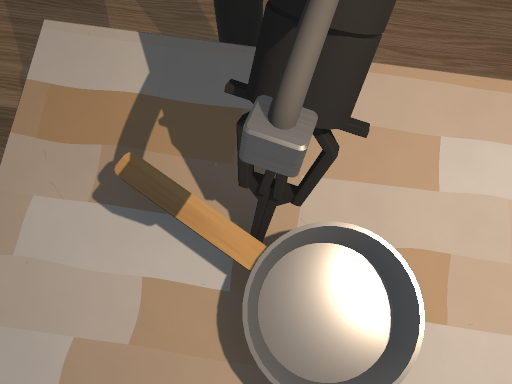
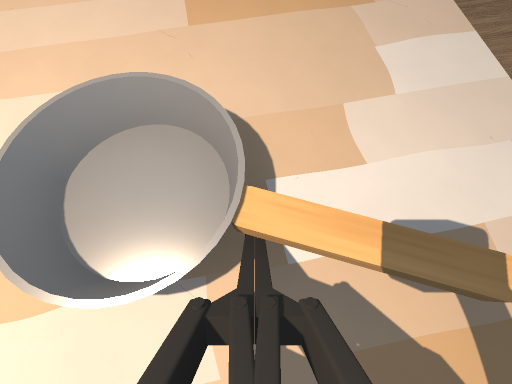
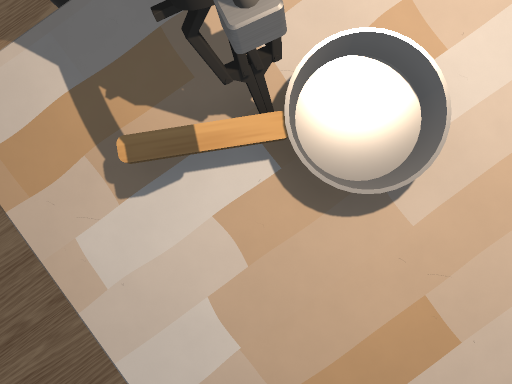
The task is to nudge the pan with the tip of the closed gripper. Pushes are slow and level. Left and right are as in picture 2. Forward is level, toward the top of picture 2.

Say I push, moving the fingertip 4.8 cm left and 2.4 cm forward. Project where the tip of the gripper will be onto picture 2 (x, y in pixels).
(176, 202)

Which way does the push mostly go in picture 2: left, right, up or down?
left

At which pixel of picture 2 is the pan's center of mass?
(157, 192)

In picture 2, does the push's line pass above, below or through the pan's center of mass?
Through it

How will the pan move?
It slides along with almost no turn.
